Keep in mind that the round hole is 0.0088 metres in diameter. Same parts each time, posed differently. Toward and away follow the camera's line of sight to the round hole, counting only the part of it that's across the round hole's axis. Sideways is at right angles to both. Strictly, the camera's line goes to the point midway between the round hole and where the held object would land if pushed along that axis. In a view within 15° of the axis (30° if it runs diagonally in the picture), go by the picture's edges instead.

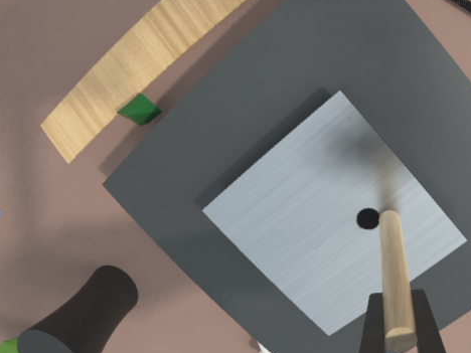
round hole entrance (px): (368, 219)
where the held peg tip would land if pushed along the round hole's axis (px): (389, 218)

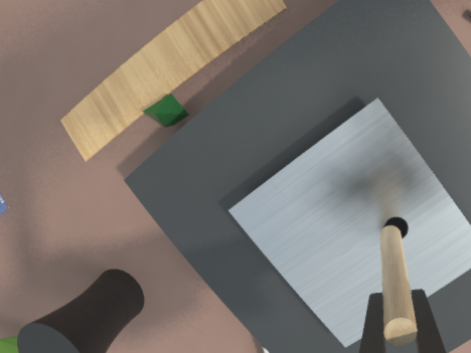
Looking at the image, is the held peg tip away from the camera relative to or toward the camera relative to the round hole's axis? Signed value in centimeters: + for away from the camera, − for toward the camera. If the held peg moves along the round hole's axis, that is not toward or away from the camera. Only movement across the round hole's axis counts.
0.2
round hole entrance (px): (396, 228)
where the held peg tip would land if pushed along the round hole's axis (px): (390, 234)

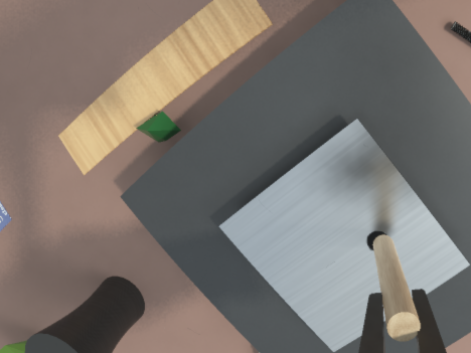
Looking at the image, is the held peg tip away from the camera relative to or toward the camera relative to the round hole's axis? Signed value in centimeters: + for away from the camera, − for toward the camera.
-0.2
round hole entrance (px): (377, 241)
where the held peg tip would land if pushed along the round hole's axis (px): (383, 236)

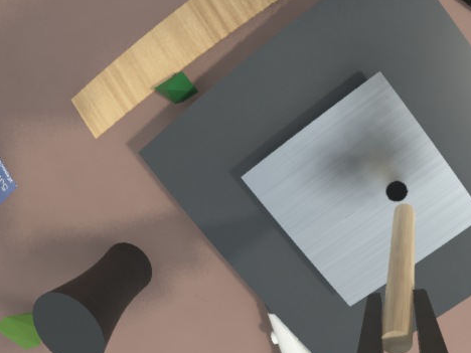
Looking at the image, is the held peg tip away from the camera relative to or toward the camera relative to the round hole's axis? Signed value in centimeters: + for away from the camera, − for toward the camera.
0.2
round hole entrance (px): (396, 191)
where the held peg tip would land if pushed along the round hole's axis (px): (399, 196)

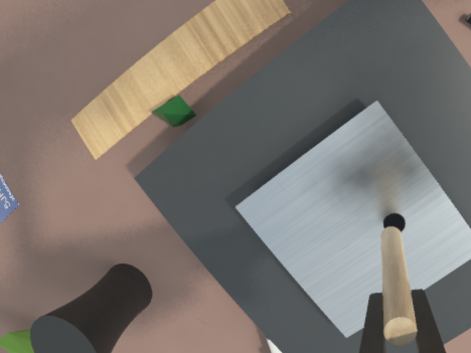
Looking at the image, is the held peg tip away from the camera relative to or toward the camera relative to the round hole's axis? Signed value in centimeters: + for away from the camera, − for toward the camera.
0.1
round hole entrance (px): (394, 224)
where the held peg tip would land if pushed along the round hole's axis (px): (390, 226)

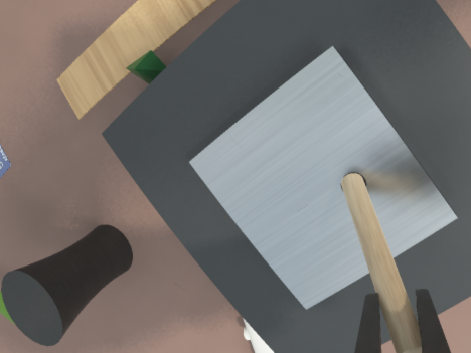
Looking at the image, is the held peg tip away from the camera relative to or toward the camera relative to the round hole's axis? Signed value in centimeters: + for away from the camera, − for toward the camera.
-0.1
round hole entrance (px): (353, 184)
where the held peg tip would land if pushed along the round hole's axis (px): (353, 180)

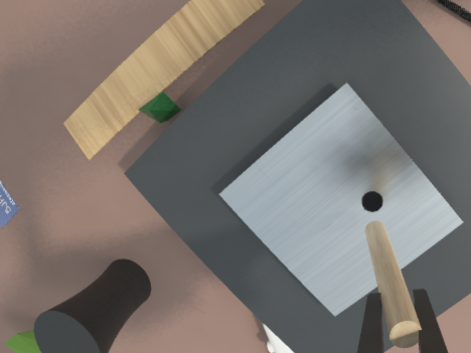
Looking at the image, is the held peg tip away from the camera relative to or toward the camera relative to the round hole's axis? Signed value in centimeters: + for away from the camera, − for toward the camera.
0.5
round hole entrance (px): (372, 202)
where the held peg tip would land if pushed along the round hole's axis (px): (375, 213)
